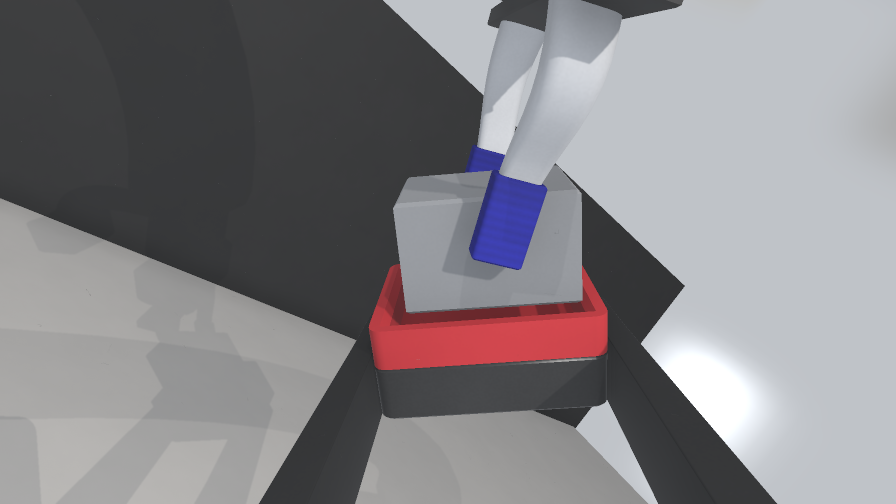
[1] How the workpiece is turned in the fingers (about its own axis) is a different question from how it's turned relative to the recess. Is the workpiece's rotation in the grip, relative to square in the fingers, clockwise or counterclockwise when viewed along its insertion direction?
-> Clockwise
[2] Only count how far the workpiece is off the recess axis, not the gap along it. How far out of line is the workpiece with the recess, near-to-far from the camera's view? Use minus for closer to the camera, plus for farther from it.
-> -1.9 mm
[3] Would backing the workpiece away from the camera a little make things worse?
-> No
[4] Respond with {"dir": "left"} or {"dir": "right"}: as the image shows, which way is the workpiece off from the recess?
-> {"dir": "right"}
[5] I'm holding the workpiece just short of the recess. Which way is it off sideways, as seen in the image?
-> Right.
